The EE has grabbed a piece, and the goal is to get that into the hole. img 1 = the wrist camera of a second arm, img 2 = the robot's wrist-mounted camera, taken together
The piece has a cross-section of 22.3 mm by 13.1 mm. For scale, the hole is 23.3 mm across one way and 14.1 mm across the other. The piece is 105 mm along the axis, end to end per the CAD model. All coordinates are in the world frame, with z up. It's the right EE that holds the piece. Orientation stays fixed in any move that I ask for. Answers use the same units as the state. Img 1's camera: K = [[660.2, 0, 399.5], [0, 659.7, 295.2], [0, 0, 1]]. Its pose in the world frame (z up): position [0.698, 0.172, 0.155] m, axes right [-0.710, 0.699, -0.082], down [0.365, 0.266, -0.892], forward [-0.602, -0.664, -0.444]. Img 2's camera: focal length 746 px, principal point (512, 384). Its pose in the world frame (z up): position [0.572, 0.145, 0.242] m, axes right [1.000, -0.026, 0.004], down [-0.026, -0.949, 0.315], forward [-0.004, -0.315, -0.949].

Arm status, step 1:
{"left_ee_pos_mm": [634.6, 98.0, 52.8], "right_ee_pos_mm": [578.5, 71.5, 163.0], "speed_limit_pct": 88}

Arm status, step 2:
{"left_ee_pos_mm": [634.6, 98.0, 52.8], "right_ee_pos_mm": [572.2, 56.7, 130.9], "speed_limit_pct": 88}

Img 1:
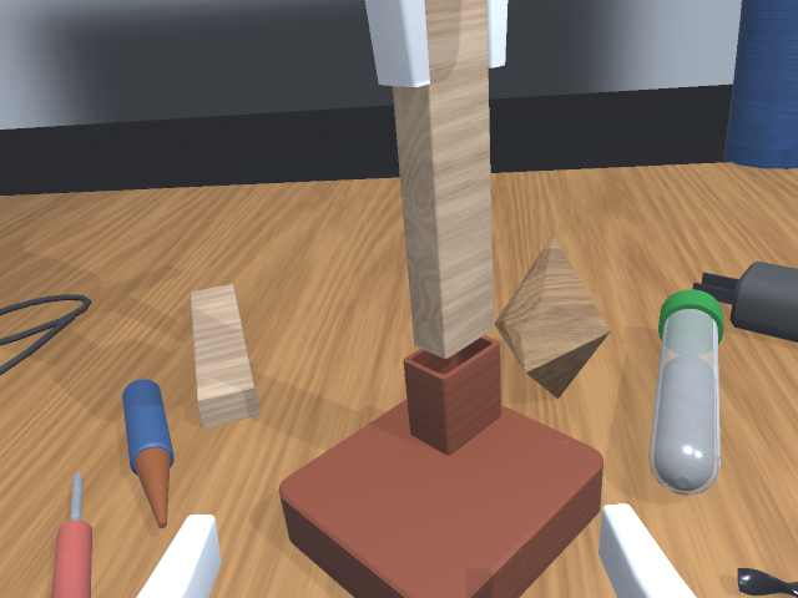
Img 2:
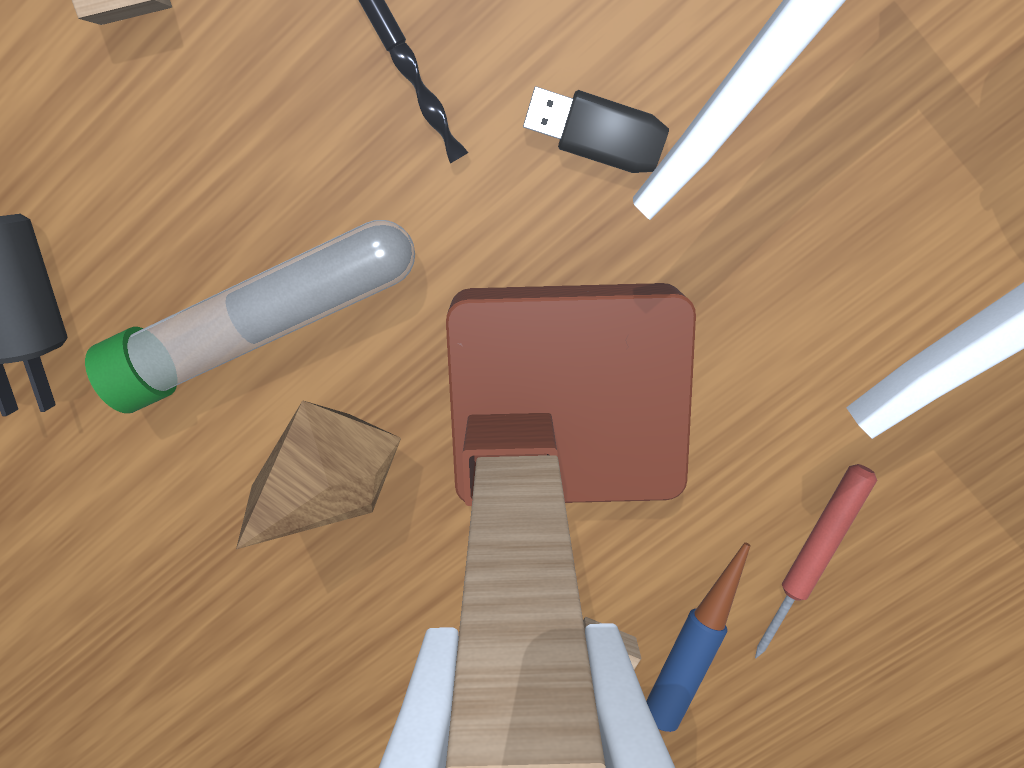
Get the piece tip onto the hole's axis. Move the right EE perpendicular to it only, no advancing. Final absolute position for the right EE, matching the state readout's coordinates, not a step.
[570.2, 53.5, 130.9]

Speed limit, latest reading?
88%
